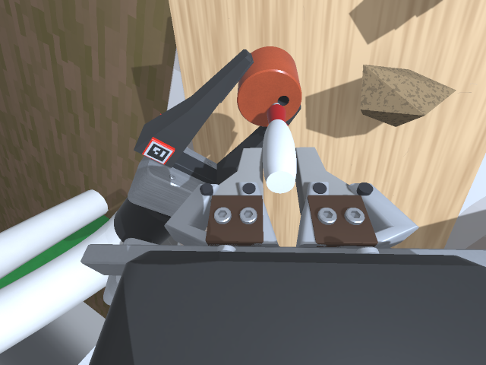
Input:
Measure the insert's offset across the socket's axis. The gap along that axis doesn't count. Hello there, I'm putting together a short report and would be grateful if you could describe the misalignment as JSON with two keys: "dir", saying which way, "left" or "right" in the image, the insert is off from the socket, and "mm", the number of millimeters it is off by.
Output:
{"dir": "left", "mm": 4.9}
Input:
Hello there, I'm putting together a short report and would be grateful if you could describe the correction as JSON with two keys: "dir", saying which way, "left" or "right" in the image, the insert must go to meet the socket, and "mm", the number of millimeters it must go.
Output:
{"dir": "right", "mm": 4.9}
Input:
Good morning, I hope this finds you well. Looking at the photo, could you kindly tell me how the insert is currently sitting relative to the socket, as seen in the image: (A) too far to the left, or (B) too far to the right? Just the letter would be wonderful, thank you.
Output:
A
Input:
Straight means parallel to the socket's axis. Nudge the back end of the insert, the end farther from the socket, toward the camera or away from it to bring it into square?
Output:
Away from it
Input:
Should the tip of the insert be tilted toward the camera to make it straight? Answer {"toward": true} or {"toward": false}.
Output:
{"toward": true}
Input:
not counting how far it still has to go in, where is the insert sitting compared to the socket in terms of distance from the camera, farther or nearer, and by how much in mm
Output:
farther, 3.3 mm
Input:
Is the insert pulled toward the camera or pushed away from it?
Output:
pushed
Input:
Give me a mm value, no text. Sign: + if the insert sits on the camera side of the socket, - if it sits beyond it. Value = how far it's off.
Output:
-3.3
